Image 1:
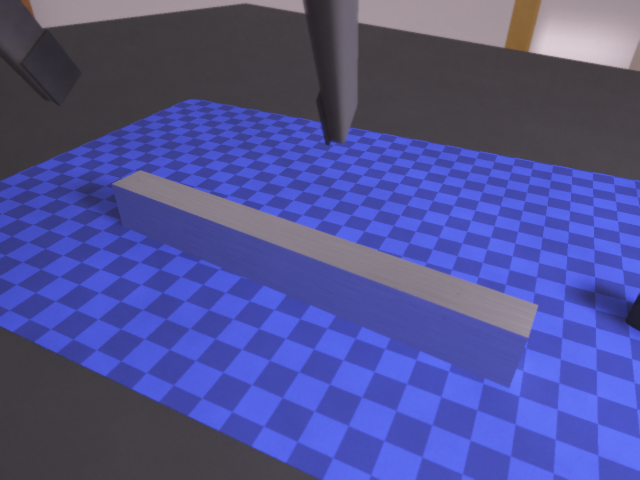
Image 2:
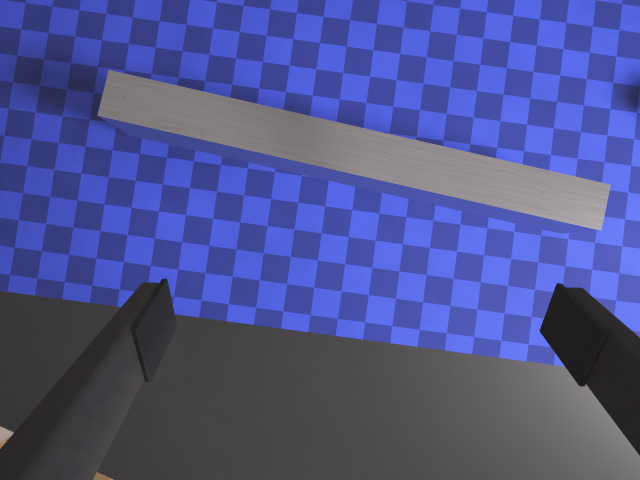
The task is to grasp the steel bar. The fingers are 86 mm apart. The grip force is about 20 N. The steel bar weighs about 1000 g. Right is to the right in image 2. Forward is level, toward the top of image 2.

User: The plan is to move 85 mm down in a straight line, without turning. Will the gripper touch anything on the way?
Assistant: No.
